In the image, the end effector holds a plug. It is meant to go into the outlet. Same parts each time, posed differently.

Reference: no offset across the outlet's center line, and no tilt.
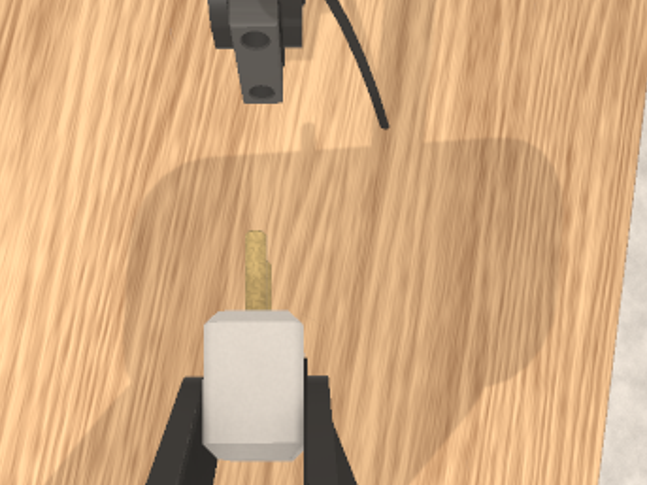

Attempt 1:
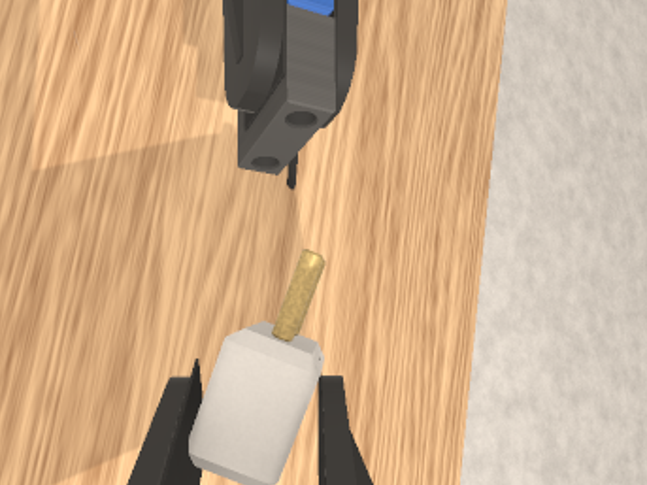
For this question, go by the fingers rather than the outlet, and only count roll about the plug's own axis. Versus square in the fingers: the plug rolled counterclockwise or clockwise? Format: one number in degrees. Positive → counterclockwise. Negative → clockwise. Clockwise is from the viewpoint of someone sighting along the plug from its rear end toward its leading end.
3
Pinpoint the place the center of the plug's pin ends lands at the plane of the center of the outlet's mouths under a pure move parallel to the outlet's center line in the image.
(314, 149)
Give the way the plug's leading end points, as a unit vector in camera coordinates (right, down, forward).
[0.36, -0.91, -0.19]

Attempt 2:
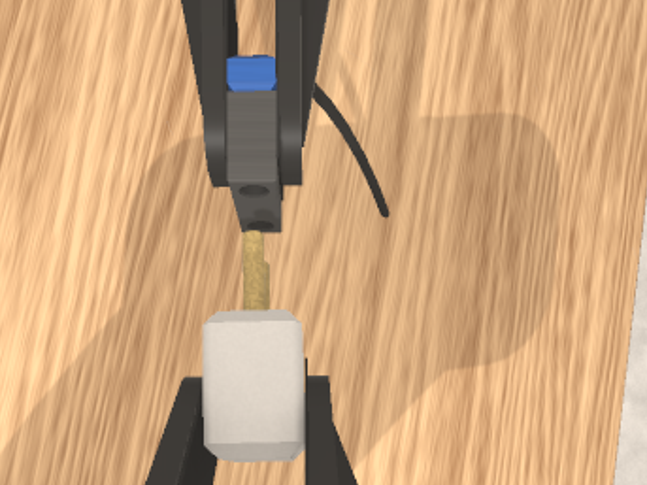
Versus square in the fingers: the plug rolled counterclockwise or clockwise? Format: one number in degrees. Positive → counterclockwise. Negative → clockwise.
0
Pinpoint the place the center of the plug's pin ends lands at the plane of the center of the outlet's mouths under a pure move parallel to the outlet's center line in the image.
(256, 210)
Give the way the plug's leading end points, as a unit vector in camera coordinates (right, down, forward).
[-0.02, -1.00, 0.09]

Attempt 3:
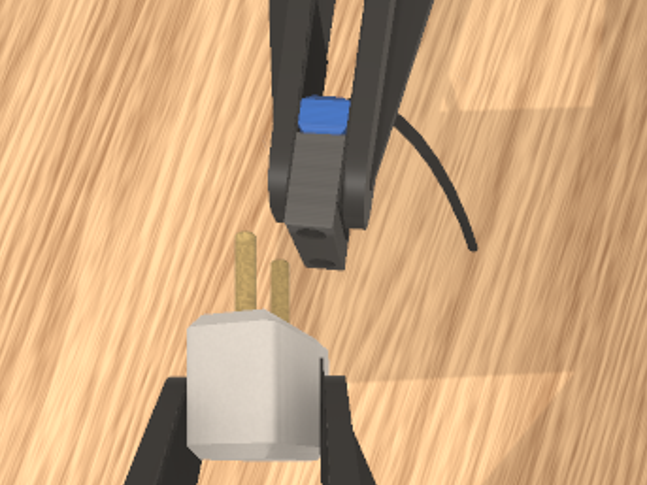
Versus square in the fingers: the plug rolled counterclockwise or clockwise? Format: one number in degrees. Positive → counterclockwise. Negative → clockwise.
19
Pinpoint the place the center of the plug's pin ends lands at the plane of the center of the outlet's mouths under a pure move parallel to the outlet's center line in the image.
(264, 244)
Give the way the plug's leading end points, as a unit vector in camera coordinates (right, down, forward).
[-0.01, -1.00, 0.09]

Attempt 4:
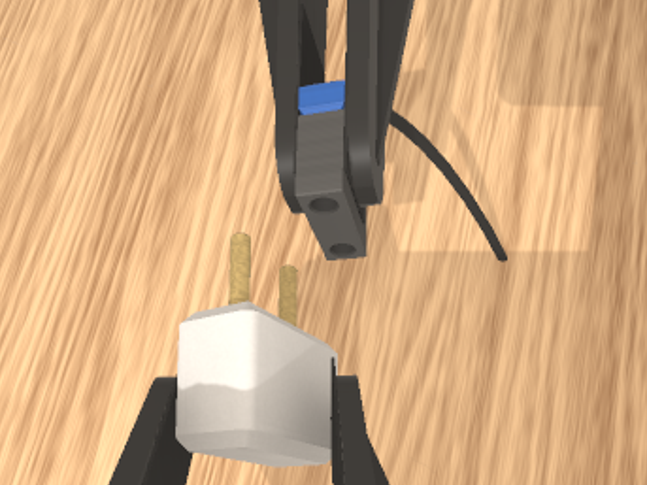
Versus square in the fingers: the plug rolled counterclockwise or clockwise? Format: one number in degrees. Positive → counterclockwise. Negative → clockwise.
30
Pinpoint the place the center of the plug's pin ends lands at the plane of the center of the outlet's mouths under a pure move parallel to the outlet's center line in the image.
(266, 236)
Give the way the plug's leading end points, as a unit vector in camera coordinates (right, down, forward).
[0.01, -0.98, 0.19]

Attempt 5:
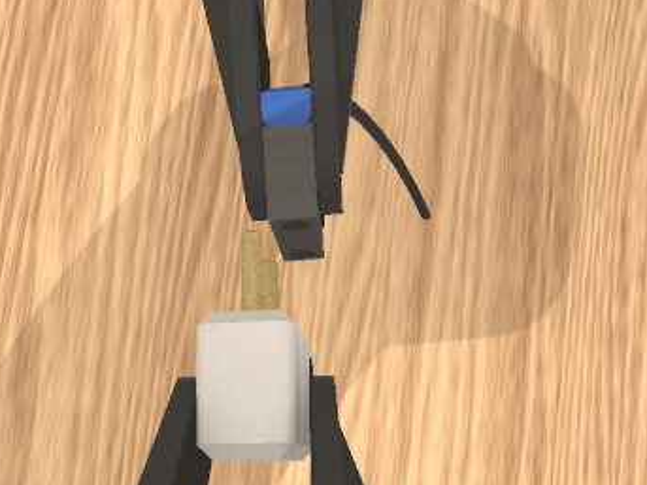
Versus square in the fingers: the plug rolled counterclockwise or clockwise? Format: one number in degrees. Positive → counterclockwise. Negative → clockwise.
7
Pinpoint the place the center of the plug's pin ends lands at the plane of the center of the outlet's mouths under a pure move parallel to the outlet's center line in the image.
(261, 246)
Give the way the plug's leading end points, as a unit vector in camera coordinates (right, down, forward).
[-0.01, -1.00, 0.09]

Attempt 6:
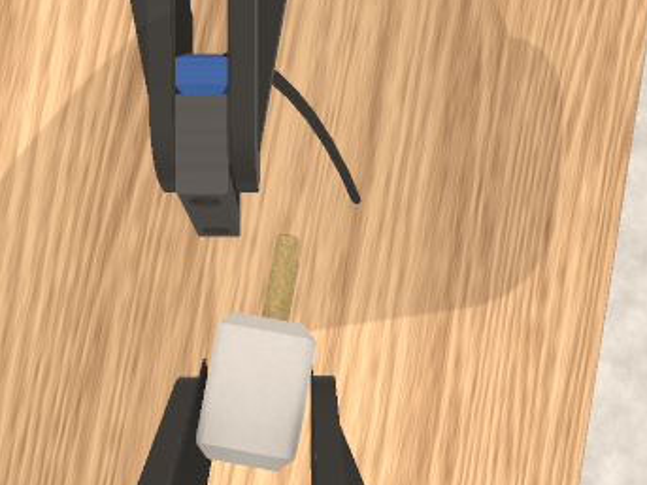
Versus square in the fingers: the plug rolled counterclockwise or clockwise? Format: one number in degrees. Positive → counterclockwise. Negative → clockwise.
0
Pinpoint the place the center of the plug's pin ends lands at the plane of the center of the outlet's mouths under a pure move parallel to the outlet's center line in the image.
(289, 222)
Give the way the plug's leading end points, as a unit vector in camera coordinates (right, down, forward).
[0.19, -0.98, 0.01]

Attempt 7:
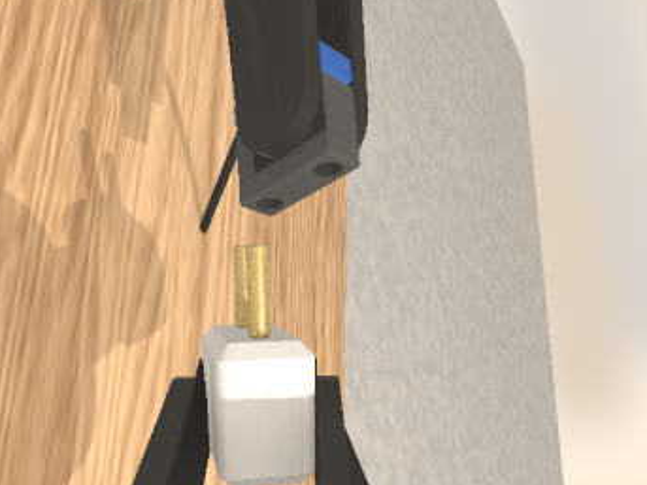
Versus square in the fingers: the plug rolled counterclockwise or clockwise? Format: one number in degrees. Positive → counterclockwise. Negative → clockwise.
-13
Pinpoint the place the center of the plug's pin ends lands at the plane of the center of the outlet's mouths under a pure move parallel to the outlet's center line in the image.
(244, 163)
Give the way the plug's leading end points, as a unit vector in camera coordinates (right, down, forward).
[-0.01, -0.97, -0.24]
